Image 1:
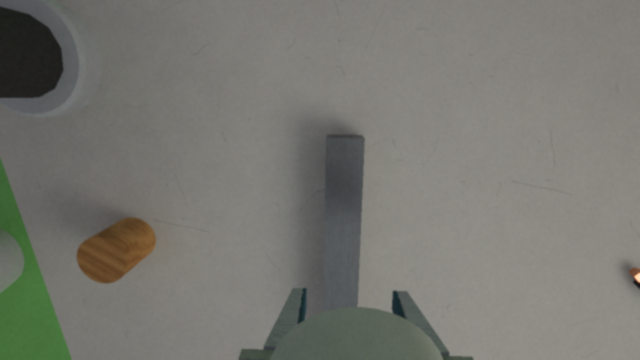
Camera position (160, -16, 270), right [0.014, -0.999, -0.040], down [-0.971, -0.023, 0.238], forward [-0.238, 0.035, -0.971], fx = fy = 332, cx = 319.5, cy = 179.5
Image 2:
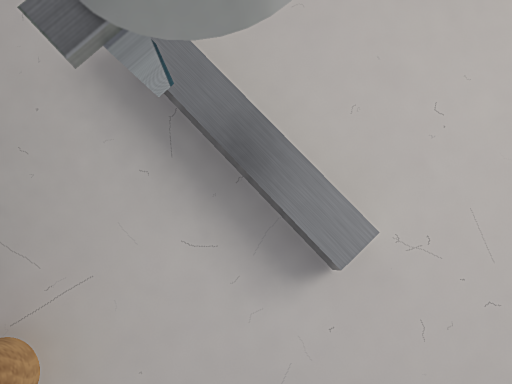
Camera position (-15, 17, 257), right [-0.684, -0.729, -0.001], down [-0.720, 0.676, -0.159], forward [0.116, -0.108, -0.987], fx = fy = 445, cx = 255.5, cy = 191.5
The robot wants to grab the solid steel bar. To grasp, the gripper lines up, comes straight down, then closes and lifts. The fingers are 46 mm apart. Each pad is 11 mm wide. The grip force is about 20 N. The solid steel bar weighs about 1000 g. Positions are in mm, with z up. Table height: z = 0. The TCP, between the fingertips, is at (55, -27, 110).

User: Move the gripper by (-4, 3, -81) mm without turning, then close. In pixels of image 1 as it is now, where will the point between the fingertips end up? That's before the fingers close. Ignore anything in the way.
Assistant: (340, 242)

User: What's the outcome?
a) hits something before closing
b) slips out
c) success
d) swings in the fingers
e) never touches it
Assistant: e
